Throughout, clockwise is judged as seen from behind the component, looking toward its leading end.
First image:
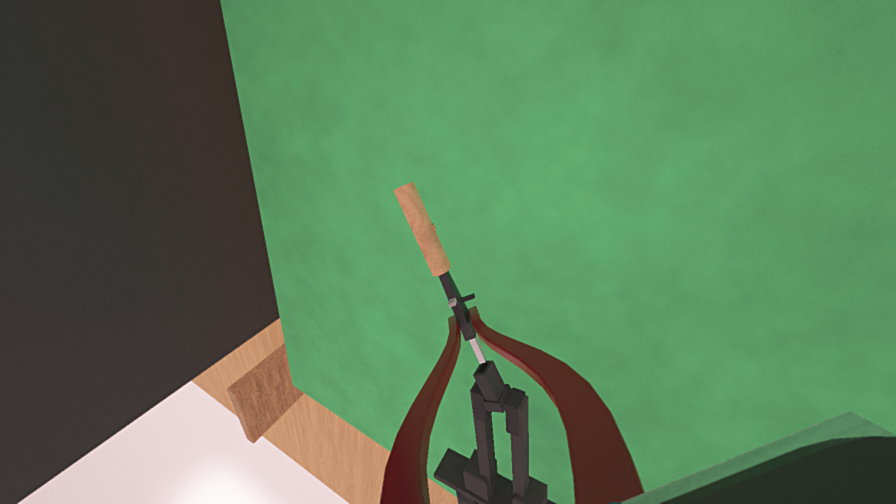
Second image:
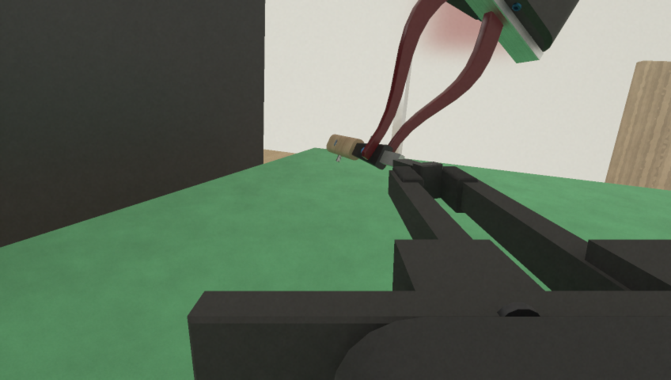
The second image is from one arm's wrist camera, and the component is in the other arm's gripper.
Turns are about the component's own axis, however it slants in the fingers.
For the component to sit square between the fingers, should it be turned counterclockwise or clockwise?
counterclockwise
